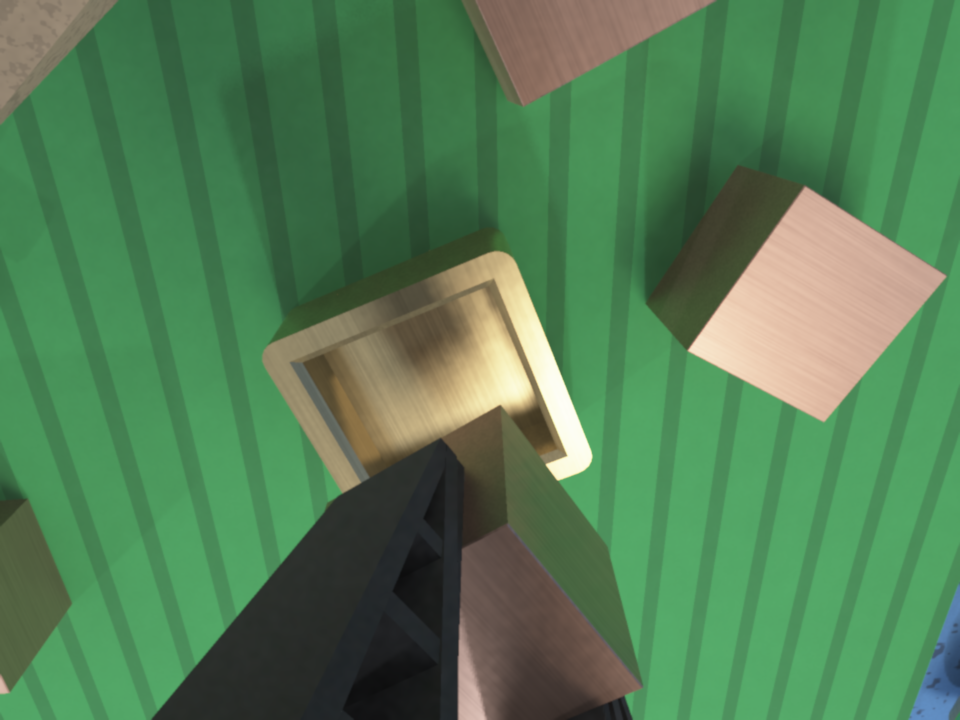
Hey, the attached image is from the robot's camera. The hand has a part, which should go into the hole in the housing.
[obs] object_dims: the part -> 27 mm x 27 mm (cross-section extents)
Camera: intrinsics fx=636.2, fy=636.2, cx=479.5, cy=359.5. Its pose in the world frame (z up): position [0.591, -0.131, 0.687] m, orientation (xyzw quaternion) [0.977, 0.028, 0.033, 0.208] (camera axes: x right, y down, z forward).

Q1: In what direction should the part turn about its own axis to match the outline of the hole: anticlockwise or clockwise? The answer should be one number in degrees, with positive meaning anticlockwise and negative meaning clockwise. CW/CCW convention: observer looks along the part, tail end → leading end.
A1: -11
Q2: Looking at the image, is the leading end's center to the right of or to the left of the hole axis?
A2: Right
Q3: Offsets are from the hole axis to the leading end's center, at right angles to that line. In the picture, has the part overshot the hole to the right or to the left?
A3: It has overshot to the right.
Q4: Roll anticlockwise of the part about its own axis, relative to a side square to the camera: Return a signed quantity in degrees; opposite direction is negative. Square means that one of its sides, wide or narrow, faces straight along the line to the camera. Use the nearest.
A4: 35
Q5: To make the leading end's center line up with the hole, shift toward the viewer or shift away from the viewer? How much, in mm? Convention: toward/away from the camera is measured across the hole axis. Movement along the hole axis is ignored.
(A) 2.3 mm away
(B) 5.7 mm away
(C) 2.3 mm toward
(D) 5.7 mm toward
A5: D
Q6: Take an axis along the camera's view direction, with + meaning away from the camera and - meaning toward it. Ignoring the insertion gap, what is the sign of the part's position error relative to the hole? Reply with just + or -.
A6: +
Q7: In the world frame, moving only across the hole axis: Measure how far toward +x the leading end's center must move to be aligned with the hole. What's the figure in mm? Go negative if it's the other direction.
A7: -5.1
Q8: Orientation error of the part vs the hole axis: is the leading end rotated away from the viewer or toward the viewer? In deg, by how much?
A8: Toward, 2°
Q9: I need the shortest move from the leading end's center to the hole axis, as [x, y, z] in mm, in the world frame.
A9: [-5.1, 5.4, 0.0]
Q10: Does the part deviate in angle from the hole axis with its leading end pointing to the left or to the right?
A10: Right
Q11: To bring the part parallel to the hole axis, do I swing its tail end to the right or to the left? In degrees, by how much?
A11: Right, 3°
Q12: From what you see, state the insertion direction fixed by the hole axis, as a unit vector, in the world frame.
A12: [0.00, 0.00, -1.00]
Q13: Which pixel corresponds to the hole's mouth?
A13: (435, 411)
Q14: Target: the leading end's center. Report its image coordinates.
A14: (470, 524)
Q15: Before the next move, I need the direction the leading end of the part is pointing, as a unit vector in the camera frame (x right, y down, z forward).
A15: [0.00, -0.45, 0.89]
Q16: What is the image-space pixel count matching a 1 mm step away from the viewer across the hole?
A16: 5.5
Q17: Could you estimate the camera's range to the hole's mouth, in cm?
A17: 10.3 cm
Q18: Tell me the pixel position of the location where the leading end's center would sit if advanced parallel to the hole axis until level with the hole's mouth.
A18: (465, 441)
